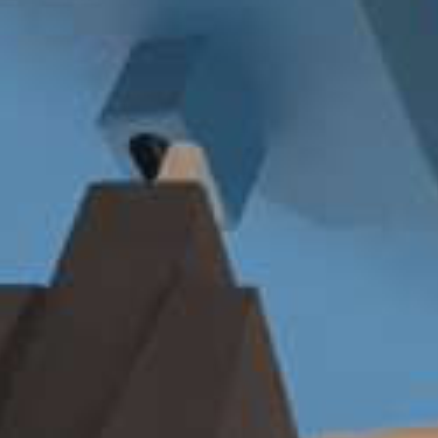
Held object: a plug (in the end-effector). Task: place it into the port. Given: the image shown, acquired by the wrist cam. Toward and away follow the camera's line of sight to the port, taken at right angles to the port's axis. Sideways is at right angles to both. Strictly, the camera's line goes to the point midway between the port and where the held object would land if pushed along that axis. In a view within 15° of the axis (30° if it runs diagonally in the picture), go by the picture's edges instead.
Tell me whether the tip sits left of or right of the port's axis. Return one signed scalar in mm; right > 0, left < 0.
1.9

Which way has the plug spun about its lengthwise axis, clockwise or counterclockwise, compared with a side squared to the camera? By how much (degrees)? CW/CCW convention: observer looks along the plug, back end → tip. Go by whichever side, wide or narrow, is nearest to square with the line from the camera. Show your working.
Across its tip, its midline runs from [178, 180] to [214, 180]
Square to the camera, that would run from [178, 175] to [214, 185]
So it's rolled about 24° counterclockwise
=> 24 degrees counterclockwise

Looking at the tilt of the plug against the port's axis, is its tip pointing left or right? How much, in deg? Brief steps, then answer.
Tip at [196, 180]
10 mm back along its center line: [161, 284]
If it were straight, that would be at [154, 279]
The difference has a component of 8.6 px right
At about 15.79 px/mm, that's 8.6 / 15.79 = 0.5 mm
Its back end leans asin(0.5 / 10) = 3° that way, so its tip points left
=> 3 degrees left

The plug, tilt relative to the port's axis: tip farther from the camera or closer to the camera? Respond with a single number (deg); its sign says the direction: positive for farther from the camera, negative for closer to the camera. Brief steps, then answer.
If it were straight, the plug would be seen about 46° from end-on
It's seen about 48° from end-on
Its back end leans 48 - 46 = 2° farther from the camera, so its tip points closer to the camera
=> -2

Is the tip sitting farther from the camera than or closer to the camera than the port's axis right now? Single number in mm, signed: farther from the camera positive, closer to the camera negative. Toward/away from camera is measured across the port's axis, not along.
-4.4

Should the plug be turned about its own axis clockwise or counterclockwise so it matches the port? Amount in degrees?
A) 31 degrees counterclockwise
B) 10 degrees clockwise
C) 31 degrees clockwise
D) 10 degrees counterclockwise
D

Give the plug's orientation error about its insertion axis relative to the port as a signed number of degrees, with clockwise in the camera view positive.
10°
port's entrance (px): [166, 179]
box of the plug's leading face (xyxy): [168, 139, 222, 220]
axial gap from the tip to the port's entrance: 3.4 mm
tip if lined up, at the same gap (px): [152, 210]
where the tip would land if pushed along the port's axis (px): [209, 149]
